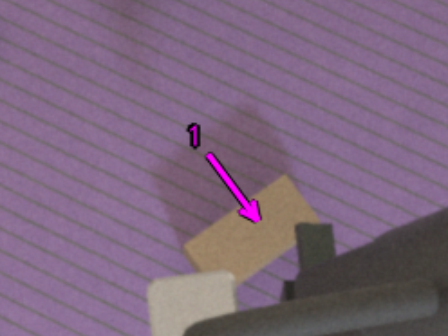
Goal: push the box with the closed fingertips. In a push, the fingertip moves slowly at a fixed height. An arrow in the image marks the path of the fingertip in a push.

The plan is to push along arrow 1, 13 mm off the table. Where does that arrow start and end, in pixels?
From [209, 155] to [256, 218]

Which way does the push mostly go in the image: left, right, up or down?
down

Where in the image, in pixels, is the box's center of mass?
[250, 238]

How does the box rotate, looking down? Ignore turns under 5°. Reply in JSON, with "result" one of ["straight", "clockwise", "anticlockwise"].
{"result": "clockwise"}
